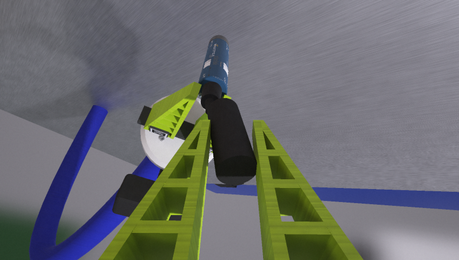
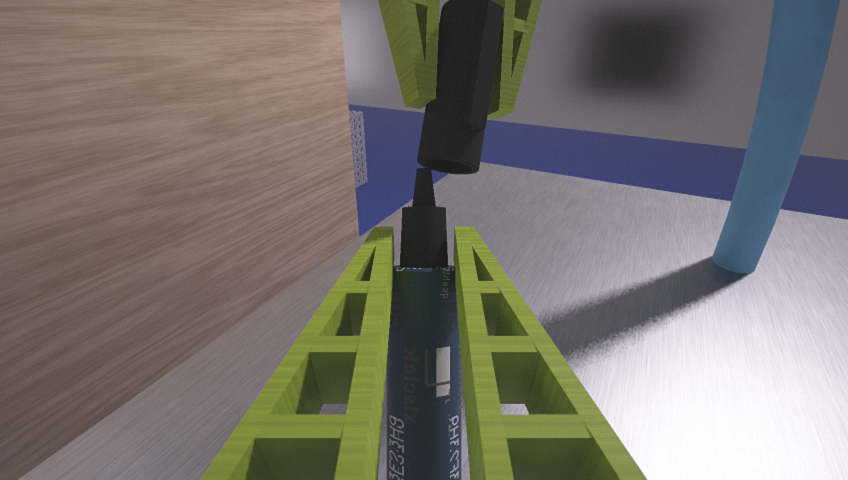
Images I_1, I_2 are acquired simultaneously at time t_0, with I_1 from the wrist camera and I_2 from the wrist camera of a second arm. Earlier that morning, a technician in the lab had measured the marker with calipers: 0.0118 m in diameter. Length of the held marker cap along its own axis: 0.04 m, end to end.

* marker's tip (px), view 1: [208, 112]
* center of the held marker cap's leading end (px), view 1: [222, 111]
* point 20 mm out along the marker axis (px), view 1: [205, 136]
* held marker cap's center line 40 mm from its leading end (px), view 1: [237, 171]
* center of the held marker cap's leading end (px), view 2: [447, 166]
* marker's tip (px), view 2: [423, 169]
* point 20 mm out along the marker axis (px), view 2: [423, 87]
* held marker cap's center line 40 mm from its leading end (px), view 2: [471, 16]
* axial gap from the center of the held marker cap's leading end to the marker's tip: 1.4 mm
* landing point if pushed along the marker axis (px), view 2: [447, 172]
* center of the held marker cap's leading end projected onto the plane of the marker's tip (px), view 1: [222, 109]
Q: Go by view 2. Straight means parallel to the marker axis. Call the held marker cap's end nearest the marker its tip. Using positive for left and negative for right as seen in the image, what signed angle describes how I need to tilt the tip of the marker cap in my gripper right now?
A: -9°
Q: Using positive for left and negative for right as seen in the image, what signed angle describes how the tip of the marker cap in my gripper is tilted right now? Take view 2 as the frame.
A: 9°
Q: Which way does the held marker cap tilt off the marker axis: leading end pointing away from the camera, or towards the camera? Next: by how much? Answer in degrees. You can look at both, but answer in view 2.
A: towards, 3 deg
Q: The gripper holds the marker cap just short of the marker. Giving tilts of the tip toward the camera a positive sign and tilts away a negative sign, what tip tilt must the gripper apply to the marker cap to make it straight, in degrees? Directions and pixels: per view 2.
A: -3°
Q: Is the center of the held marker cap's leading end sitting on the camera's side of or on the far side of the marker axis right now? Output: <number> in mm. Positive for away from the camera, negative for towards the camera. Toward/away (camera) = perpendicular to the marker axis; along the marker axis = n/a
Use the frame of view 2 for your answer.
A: 4.5
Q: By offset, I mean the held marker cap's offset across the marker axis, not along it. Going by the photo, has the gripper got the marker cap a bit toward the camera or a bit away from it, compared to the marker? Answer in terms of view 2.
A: A bit away from the camera, 4.5 mm.
